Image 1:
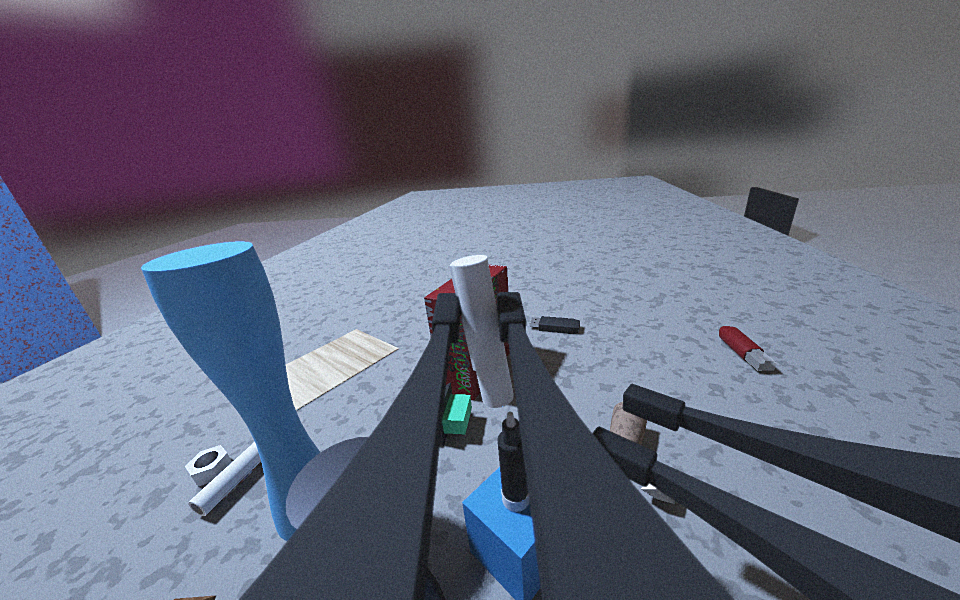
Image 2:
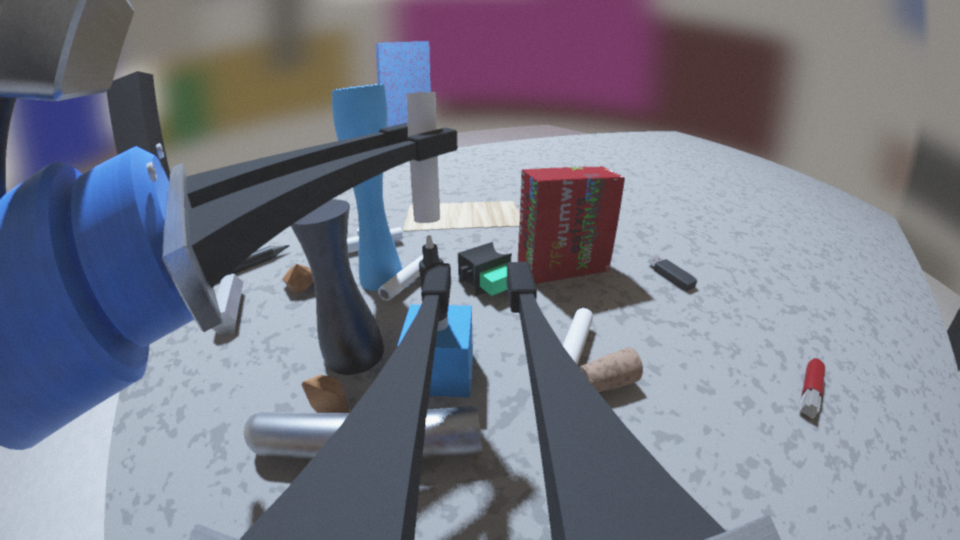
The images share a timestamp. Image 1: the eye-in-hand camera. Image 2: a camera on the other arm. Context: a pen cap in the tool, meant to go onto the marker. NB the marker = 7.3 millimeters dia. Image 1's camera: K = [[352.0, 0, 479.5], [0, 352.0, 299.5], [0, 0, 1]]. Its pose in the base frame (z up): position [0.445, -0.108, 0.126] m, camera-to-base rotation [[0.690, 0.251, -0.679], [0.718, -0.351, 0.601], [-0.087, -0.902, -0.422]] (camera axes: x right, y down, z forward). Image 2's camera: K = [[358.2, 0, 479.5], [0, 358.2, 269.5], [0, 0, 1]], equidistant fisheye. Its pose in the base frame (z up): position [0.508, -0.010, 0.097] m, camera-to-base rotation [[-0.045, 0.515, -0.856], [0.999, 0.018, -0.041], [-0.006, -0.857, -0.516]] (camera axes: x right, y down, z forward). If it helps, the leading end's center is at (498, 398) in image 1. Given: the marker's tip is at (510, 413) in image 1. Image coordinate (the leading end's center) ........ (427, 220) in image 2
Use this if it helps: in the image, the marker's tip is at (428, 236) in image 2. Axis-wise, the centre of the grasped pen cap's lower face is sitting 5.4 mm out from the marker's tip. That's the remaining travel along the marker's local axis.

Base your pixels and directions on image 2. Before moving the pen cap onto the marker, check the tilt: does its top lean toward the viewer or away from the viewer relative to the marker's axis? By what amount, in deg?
away, 7.7°
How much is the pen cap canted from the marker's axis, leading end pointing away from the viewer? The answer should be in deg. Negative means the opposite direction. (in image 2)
-7.7
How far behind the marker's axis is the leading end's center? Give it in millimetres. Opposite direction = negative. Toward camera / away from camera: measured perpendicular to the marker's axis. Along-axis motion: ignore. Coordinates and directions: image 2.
4.6
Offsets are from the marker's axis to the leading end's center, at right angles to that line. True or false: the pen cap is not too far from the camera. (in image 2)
False
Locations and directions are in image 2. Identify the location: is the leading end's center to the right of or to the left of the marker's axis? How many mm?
left, 0.2 mm
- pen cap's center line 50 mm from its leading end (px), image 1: (470, 267)
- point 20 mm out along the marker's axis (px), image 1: (507, 368)
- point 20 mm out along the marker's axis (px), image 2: (425, 190)
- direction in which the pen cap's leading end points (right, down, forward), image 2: [0.02, 0.92, 0.40]
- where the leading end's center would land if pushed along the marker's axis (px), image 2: (428, 231)
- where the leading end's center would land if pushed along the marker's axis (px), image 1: (499, 409)
